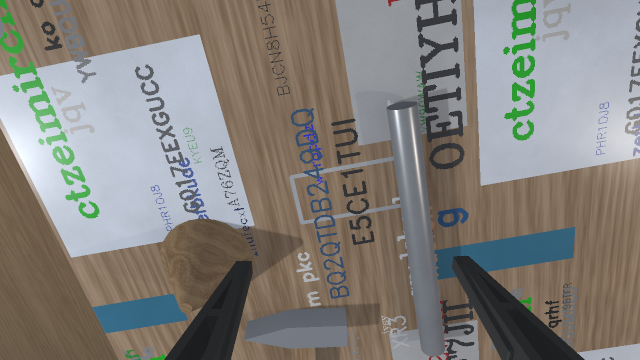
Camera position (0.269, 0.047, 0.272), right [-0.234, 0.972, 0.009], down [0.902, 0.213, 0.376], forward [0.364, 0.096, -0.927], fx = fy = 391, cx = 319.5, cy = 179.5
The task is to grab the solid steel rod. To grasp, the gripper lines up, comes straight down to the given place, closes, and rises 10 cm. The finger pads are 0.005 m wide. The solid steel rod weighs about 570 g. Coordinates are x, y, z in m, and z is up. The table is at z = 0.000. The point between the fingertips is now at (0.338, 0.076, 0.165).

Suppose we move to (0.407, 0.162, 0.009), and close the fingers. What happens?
It's held firmly, and lifts cleanly.

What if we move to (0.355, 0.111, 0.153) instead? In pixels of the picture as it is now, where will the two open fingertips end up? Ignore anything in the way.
(341, 304) and (512, 300)

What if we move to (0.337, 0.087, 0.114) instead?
(294, 204) and (439, 200)
